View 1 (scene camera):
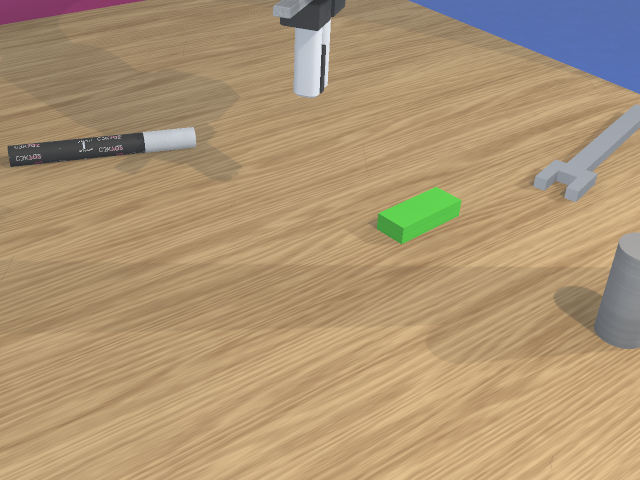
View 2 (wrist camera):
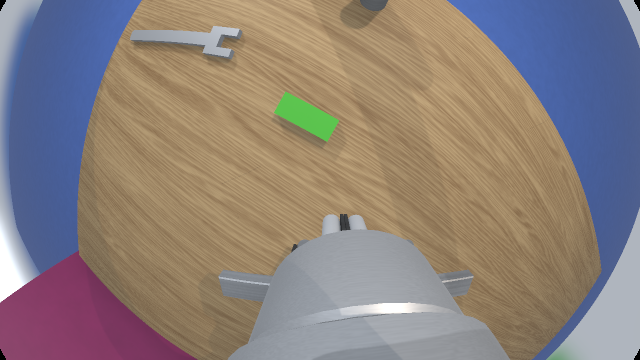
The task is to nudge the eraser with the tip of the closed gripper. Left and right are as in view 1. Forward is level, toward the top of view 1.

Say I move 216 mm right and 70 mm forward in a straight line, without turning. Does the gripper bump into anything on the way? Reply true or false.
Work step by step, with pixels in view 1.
Path of the gripper's tip: [310, 90] to [615, 62]
Height above the table: 99 mm to 99 mm
Nothing is in the way.
Answer: false
